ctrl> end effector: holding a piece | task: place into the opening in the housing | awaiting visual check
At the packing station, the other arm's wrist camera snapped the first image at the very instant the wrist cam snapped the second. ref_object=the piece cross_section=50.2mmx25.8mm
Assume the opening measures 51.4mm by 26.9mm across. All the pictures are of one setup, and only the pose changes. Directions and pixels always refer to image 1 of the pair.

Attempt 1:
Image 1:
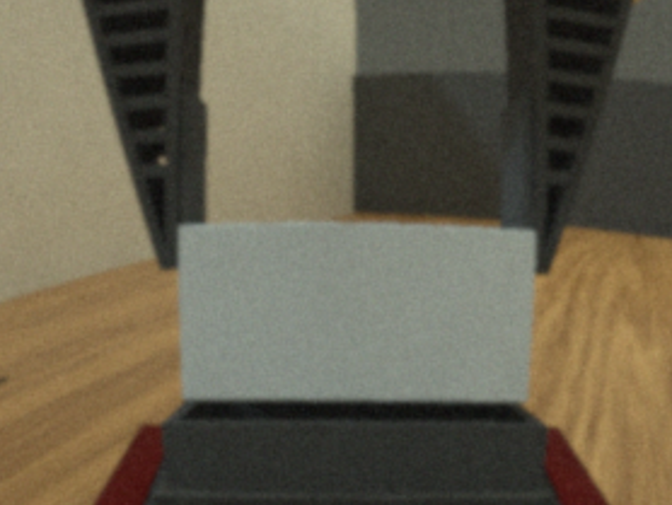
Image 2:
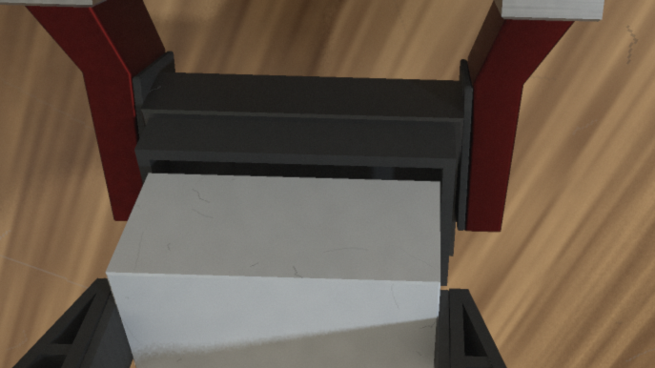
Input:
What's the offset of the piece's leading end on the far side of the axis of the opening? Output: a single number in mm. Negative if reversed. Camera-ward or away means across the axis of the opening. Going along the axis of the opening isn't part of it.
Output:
0.0
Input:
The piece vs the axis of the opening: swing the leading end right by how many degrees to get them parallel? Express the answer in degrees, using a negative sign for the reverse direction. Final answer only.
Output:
0

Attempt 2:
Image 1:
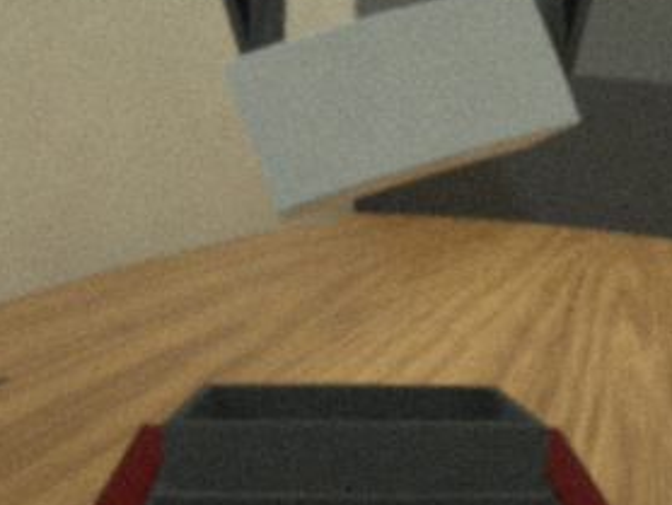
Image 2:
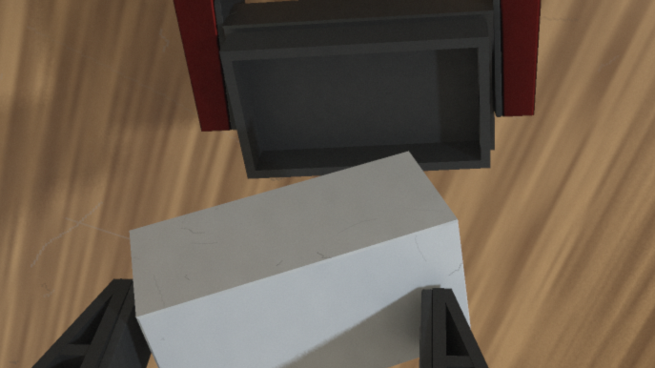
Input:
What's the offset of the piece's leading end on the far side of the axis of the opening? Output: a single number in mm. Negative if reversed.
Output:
7.9
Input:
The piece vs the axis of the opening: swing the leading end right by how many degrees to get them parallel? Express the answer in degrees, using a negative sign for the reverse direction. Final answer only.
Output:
-20

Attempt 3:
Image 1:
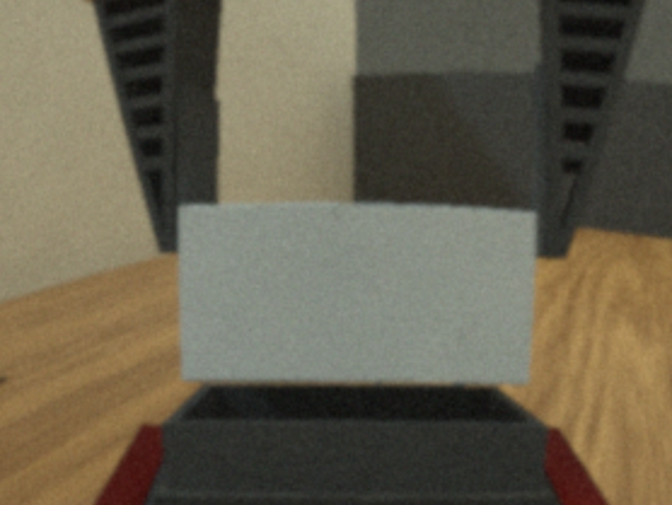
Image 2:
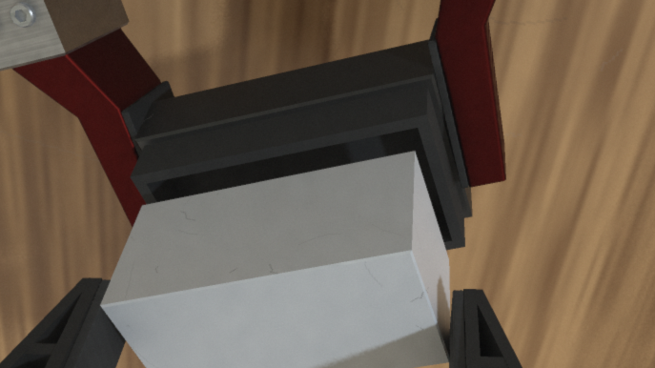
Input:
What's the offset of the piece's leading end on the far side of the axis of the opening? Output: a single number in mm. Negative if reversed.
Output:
0.0
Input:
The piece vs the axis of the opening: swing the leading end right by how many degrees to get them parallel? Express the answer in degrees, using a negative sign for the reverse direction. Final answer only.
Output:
0
